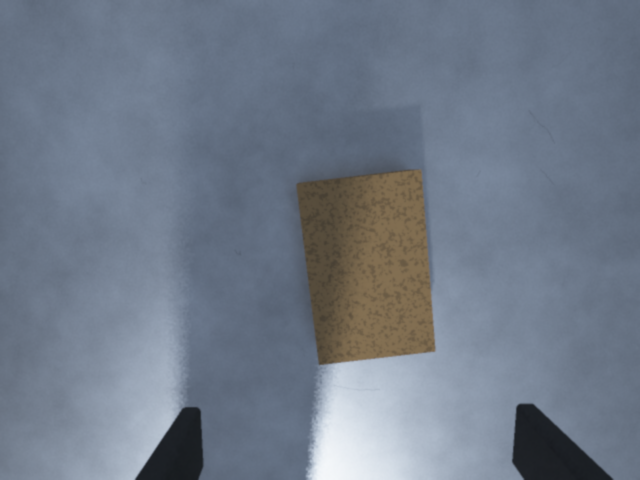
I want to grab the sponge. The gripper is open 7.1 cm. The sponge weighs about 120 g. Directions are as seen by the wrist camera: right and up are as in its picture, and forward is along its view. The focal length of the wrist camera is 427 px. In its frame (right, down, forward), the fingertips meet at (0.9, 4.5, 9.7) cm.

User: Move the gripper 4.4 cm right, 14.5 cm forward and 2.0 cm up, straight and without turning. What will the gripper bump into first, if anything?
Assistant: The sponge

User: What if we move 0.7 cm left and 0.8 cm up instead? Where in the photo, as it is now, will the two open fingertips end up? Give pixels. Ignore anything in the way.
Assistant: (172, 401) and (484, 398)

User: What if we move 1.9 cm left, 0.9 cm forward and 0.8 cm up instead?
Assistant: (136, 388) and (422, 385)

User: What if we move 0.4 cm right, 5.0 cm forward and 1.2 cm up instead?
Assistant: (254, 334) and (459, 332)
